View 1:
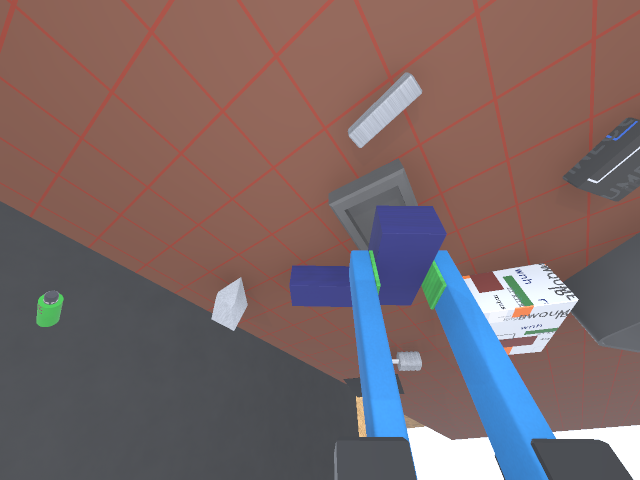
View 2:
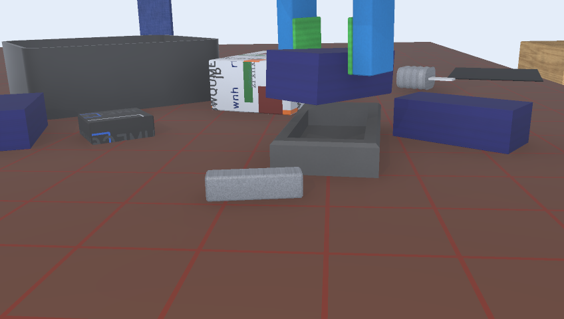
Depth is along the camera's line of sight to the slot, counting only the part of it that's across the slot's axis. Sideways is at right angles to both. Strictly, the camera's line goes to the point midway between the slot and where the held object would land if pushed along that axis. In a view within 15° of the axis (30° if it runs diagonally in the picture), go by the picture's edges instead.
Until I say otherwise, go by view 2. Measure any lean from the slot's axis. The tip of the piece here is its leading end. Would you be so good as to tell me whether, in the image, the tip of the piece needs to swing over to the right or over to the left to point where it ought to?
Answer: It needs to swing 2° over to the right.
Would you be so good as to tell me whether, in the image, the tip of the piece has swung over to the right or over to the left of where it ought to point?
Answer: It has swung 2° over to the left.
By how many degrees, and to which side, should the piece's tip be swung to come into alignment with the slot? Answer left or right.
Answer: 2 degrees, right
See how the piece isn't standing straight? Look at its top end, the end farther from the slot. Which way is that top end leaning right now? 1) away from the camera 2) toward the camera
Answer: 1
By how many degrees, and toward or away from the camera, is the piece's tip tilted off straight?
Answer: 2 degrees, toward the camera.
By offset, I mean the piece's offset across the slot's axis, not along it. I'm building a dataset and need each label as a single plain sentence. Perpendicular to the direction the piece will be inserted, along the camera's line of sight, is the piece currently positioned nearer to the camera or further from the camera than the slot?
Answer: It is positioned nearer to the camera.
